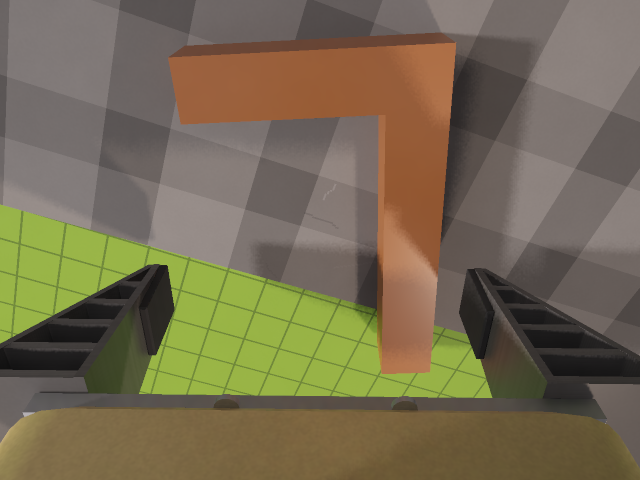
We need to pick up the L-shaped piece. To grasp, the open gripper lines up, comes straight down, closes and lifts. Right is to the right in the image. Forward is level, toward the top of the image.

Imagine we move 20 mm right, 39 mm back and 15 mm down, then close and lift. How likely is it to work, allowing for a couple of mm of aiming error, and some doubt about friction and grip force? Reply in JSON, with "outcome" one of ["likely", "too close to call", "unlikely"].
{"outcome": "likely"}

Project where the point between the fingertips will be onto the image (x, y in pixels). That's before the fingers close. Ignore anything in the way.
[371, 352]

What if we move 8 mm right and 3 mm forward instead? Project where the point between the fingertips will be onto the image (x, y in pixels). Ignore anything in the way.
[343, 280]

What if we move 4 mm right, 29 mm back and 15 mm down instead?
[327, 331]

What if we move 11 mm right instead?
[353, 289]

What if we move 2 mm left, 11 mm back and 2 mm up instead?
[312, 321]
